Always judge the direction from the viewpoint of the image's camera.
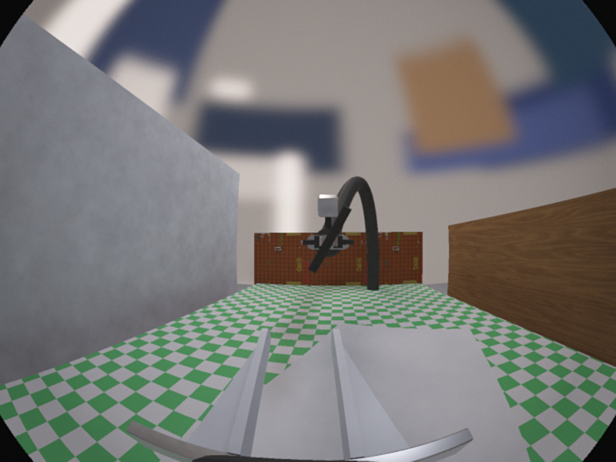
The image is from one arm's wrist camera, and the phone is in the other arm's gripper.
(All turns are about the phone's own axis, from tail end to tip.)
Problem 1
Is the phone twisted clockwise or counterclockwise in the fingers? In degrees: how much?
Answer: clockwise, 29.8°

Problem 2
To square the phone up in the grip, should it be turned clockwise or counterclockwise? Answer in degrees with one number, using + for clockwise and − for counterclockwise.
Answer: -29.8

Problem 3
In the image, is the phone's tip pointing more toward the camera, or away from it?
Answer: toward
